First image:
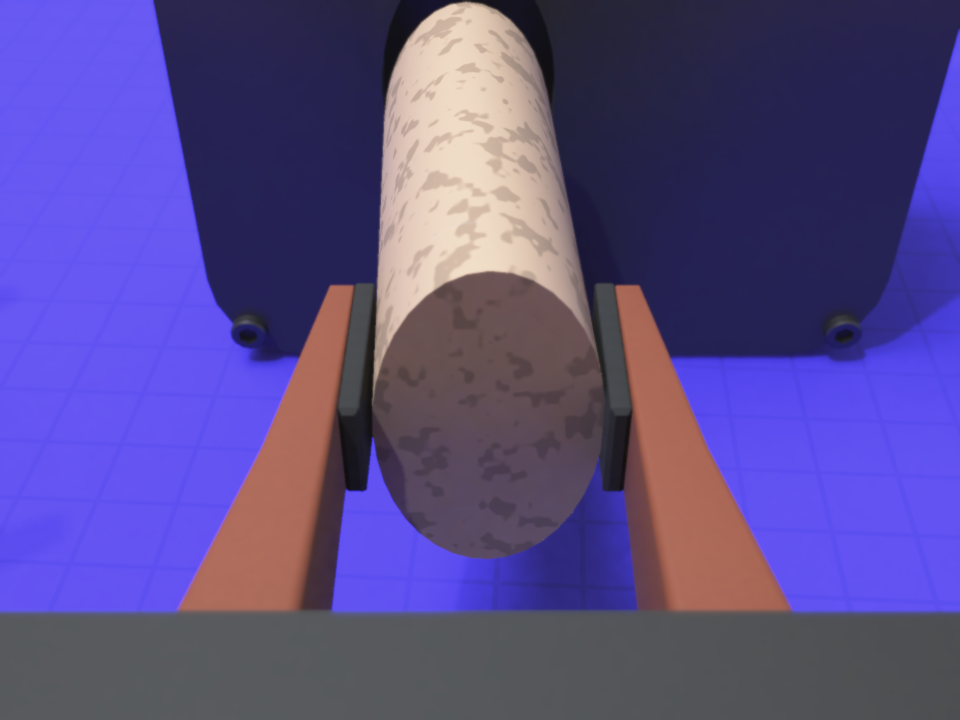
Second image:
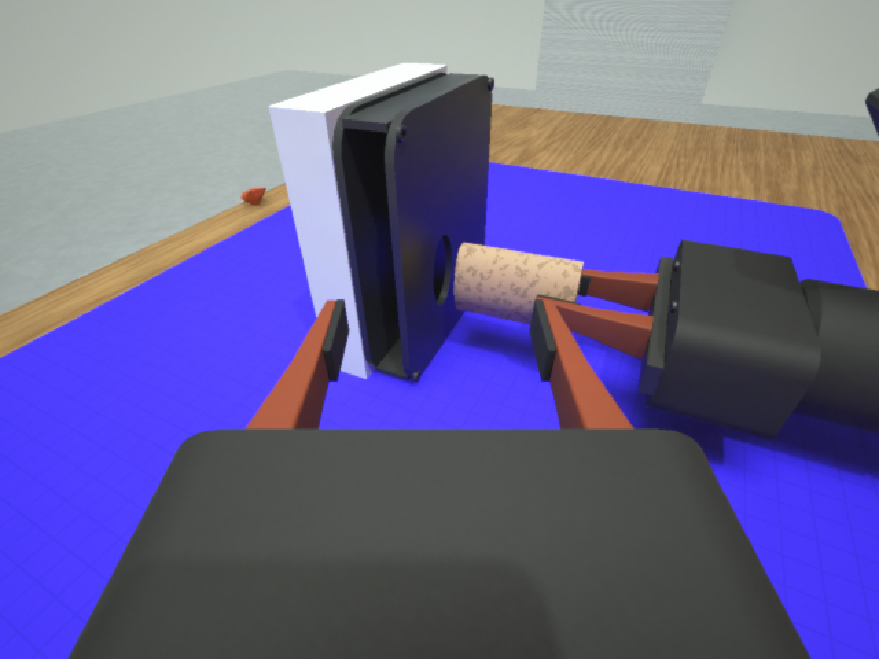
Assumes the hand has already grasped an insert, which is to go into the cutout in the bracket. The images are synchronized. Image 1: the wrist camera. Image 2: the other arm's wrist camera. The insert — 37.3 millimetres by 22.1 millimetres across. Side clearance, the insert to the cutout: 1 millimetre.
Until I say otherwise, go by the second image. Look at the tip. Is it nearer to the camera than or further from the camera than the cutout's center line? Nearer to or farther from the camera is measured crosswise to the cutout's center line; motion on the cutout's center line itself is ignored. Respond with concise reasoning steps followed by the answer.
The second image: tip at (461, 277), cutout at (443, 271)
The first image: tip at (467, 137), cutout at (468, 92)
Let g be the gap along the axis, d the offset away from the second image's camera, and s the offset downward in the second image
s ≈ 1.1 mm
In the second image it looks 9.8 mm out along the axis: 0.94 g + 0.35 d = 9.8
In the first image it looks 0.0 mm across the axis (right is positive): 0.85 d - 0.52 s = 0.0
Solving: g = 10.2 mm, d = 0.7 mm
So: further
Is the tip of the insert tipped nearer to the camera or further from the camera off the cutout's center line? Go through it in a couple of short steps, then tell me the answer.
If it were straight, the insert would be seen about 72° from end-on
It's seen about 74° from end-on
Its rear end leans 74 - 72 = 2° further from the camera, so its tip points nearer to the camera
So: nearer
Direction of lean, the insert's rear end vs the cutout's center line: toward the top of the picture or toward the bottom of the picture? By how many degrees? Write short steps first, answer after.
Tip at (461, 277)
50 mm back along its center line: (561, 296)
If it were straight, that would be at (560, 298)
The difference has a component of 3.0 px toward the top of the picture
At about 2.15 px/mm, that's 3.0 / 2.15 = 1.4 mm
Its rear end leans asin(1.4 / 50) = 2° that way, so its tip points toward the bottom of the picture
So: up, 2°
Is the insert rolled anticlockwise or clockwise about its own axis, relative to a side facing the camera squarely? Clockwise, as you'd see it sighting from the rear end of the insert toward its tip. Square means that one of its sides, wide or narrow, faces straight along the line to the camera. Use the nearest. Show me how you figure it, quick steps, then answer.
Across its tip, its midline runs from (461, 307) to (461, 244)
Square to the camera, that would run from (454, 313) to (468, 240)
So it's rolled about 33° anticlockwise
So: anticlockwise
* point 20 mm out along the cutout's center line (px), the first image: (466, 166)
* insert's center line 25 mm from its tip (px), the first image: (475, 243)
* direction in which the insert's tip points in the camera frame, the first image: [-0.05, -0.64, 0.77]
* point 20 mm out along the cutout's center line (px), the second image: (480, 278)
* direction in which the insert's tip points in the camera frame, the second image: [-0.93, -0.21, 0.30]
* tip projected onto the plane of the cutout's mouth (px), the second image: (443, 273)
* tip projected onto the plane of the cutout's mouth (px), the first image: (468, 101)
